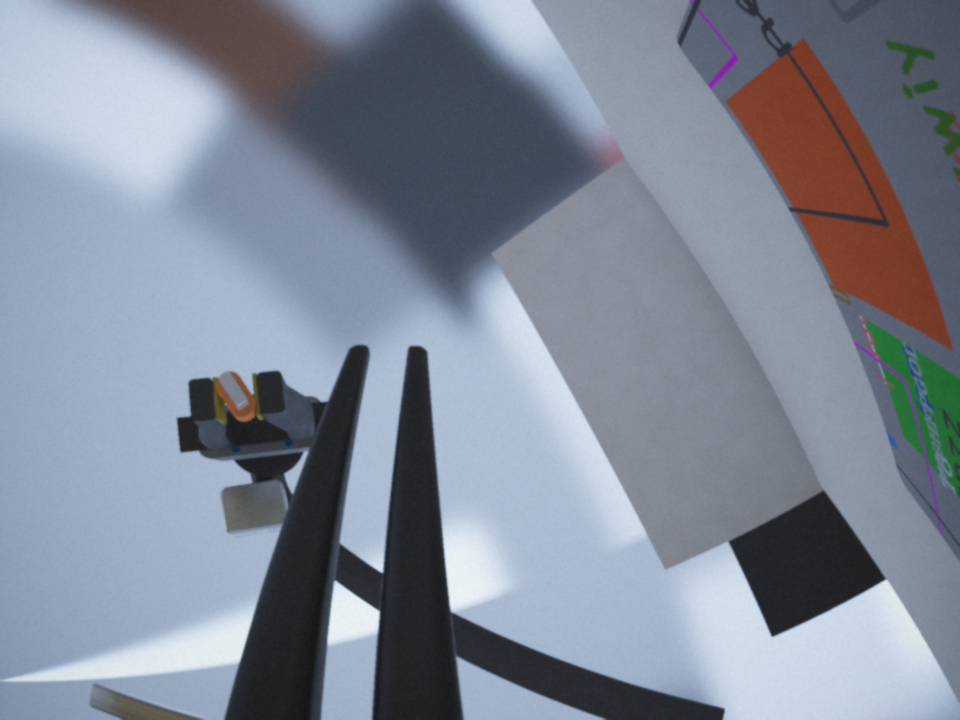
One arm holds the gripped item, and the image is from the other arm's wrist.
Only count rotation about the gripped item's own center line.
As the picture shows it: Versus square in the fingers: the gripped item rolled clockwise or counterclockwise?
counterclockwise
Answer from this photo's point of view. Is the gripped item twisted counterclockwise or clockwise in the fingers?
counterclockwise
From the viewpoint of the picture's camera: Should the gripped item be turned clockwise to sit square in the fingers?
yes
